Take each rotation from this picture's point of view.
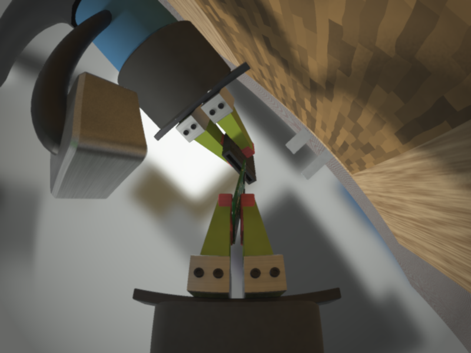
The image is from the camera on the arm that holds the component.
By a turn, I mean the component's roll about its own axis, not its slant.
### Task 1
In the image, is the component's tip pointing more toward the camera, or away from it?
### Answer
away
